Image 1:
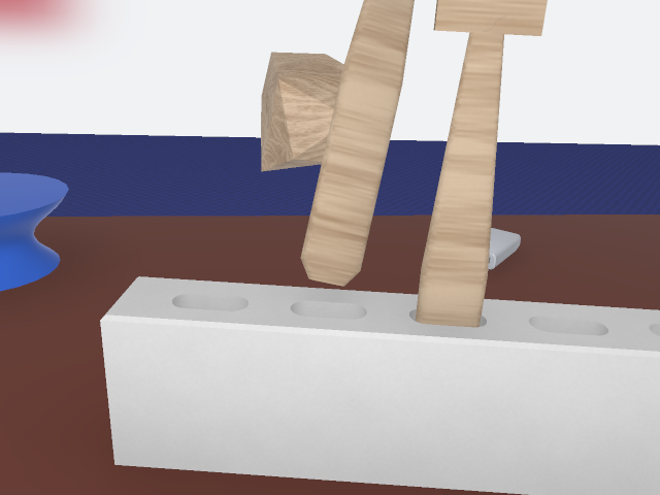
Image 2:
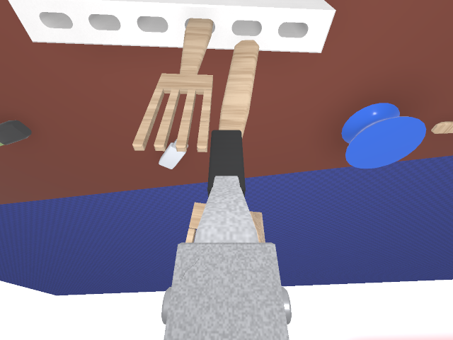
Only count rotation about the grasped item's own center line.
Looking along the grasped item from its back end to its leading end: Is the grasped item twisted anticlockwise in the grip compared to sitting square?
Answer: Yes

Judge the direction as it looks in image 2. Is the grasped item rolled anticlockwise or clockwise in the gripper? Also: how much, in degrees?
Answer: 7° anticlockwise

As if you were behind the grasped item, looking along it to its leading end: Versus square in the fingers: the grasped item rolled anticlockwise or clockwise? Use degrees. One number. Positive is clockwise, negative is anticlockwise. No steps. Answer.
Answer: -7

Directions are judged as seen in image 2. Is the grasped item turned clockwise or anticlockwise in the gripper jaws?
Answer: Anticlockwise
